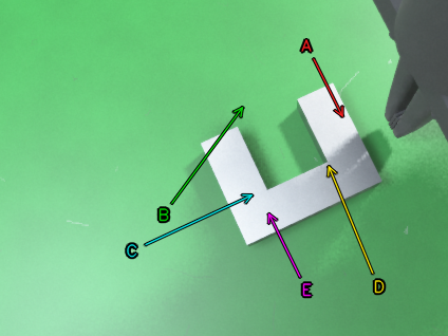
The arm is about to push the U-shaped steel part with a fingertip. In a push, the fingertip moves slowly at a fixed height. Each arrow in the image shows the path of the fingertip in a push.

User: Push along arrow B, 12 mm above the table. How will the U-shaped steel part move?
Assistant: It slides, and turns clockwise by about 35° (seen from above).
